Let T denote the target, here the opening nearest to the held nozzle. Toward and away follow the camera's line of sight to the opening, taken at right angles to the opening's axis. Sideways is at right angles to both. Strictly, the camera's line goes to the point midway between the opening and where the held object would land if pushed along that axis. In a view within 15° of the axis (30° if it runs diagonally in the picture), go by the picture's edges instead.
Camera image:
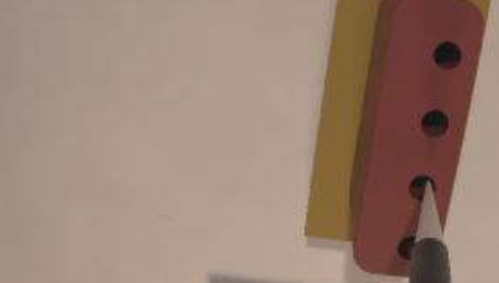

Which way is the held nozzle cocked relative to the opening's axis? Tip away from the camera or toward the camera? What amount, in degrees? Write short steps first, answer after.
Tip at (428, 183)
50 mm back along its center line: (429, 246)
If it were straight, that would be at (465, 262)
The difference has a component of 27.6 px toward the camera
At about 4.24 px/mm, that's 27.6 / 4.24 = 6.5 mm
Its back end leans asin(6.5 / 50) = 7° that way, so its tip points away from the camera
=> away, 7°
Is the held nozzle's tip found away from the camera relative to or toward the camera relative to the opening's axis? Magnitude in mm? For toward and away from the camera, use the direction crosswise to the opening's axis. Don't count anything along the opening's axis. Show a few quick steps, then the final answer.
Tip at (428, 183), opening at (422, 188)
Gap along the axis ≈ 5.8 mm
Pushed straight in, it lands at (425, 176)
Its miss has a component of 9.3 px toward the camera
Scale that way ≈ 3.13 px/mm
Offset = 9.3 / 3.13 = 3.0 mm
=> toward, 3.0 mm
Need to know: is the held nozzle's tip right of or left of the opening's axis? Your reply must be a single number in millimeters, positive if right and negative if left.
+2.2
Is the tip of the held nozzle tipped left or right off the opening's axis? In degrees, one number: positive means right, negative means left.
+6
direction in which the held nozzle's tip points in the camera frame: [0.08, -0.21, 0.97]
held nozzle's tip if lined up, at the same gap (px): (425, 195)
